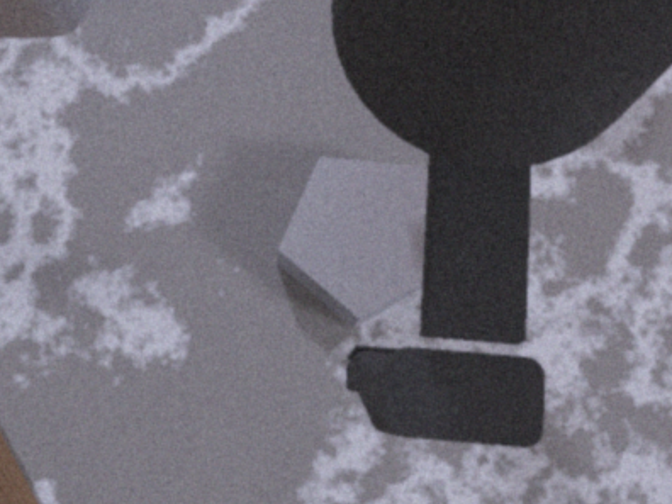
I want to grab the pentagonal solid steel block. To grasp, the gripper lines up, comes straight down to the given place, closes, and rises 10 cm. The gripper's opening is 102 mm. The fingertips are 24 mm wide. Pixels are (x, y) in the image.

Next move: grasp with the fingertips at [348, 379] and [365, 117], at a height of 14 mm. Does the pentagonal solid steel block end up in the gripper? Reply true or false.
true
